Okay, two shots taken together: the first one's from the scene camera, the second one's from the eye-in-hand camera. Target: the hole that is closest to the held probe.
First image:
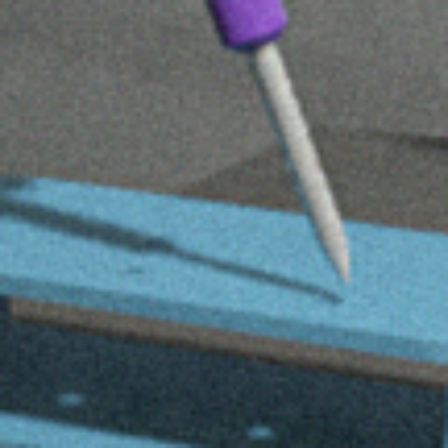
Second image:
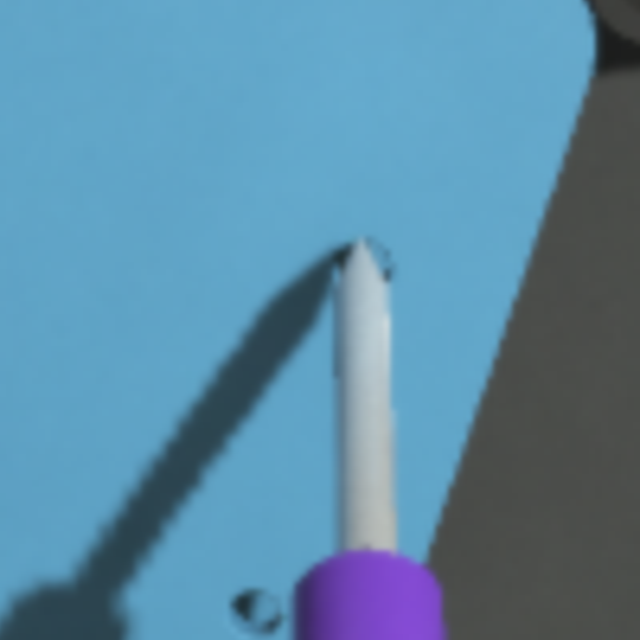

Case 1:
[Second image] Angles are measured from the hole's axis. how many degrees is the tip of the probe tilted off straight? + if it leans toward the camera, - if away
+22°

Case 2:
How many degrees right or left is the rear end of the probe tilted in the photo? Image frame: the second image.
4° right.

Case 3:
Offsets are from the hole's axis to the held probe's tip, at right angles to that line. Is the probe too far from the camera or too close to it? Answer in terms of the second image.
Too close to the camera, by 3.1 mm.
